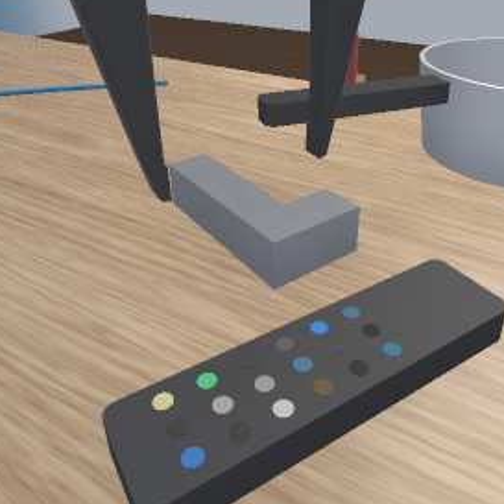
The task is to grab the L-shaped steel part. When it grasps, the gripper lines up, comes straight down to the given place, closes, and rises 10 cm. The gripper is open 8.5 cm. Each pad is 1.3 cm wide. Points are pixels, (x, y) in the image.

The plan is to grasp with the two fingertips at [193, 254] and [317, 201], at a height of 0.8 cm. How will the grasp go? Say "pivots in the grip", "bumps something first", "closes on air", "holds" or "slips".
holds
